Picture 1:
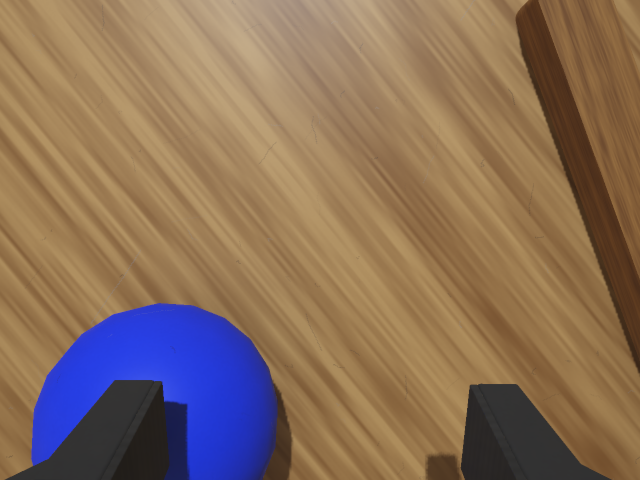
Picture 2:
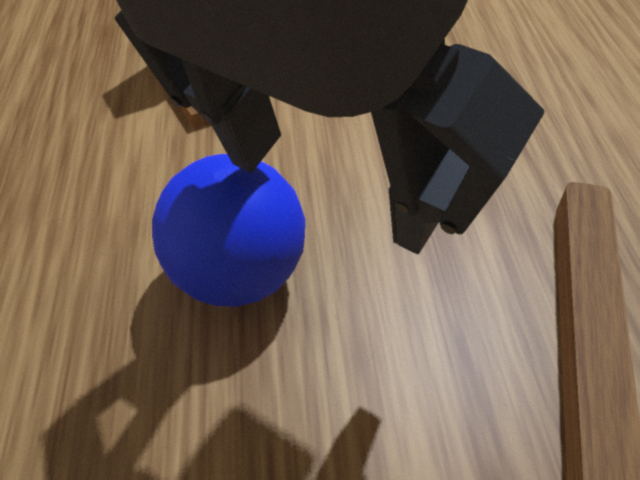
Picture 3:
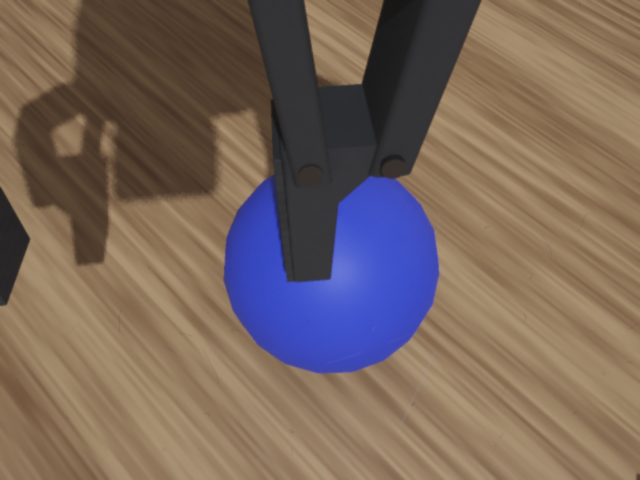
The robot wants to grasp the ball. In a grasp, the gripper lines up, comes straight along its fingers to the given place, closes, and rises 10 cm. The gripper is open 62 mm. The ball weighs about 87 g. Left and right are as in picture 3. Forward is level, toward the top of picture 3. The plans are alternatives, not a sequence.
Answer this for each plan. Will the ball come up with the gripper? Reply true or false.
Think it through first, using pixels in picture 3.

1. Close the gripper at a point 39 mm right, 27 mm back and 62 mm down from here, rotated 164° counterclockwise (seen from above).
Open fingertips: (223, 410) and (423, 449)
Their height above the table: 10 mm
Way in: clear.
Between the pads: nothing. They close 6 mm to the side of it.
Answer: false

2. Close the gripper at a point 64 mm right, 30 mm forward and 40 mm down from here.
Open fingertips: (302, 240) and (495, 224)
Their height above the table: 31 mm
Way in: a finger hits the ball at (297, 189).
Answer: false
